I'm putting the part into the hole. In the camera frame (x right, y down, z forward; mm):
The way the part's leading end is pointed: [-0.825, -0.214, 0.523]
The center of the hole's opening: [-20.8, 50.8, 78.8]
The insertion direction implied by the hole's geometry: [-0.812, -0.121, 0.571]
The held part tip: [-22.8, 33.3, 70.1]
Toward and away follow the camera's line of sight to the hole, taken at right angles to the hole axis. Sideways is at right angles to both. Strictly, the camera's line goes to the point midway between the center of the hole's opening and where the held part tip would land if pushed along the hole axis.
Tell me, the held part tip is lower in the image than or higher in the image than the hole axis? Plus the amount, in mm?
6.6 mm higher
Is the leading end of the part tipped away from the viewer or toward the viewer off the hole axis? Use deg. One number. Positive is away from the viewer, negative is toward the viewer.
-6
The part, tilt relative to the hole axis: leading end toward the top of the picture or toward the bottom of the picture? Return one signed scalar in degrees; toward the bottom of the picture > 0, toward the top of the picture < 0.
-2
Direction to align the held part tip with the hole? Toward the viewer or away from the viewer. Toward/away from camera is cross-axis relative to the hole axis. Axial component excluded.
Away
